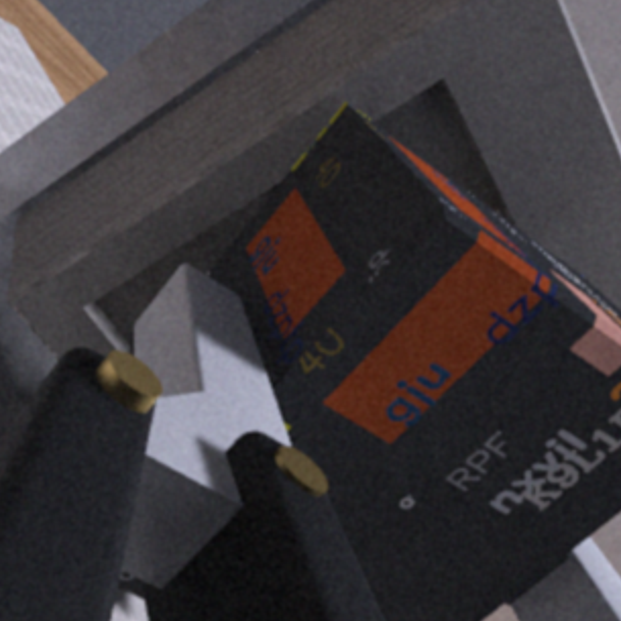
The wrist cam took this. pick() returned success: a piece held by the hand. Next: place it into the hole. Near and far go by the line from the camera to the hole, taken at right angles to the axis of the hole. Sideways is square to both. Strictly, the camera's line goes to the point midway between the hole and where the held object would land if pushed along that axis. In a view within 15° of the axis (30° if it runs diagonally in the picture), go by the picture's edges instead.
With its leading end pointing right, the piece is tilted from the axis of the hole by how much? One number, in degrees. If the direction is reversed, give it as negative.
-0.2

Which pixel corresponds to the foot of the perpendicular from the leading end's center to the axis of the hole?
[337, 339]

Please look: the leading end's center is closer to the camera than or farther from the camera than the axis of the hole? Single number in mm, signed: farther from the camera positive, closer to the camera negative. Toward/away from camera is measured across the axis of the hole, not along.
0

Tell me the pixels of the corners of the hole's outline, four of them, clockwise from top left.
[83, 307], [443, 77], [564, 324], [235, 497]

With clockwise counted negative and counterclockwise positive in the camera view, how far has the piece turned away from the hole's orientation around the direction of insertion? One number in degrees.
+21.0°

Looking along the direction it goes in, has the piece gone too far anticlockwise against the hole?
Yes

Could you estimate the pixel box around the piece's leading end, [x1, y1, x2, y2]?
[100, 109, 571, 526]

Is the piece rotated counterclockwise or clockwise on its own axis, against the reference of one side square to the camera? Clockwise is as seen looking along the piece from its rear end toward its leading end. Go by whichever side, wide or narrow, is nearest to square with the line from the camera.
Counterclockwise

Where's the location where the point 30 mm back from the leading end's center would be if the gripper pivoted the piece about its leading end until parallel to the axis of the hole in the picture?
[391, 486]

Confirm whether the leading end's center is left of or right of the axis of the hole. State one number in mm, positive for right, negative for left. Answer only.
-2

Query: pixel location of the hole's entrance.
[325, 316]

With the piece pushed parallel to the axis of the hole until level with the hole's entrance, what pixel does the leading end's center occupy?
[314, 323]

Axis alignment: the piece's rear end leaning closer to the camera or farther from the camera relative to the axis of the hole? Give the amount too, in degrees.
0.0°

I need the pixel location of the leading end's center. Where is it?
[325, 347]
